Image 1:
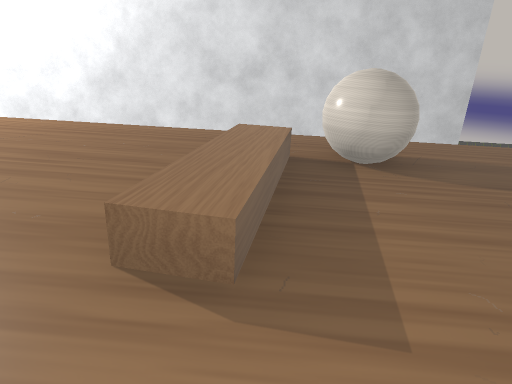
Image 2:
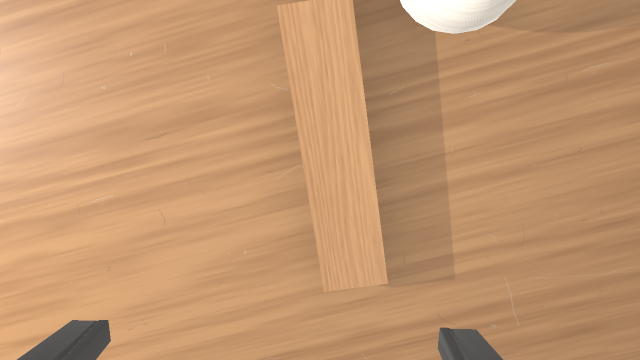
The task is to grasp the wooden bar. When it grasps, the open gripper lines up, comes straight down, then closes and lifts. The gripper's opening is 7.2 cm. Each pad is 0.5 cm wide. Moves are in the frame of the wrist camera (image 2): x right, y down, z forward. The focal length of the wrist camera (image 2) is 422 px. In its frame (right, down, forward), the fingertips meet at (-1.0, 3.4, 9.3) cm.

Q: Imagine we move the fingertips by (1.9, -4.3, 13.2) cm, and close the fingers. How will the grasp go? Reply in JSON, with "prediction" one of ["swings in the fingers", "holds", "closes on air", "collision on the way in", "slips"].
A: {"prediction": "closes on air"}
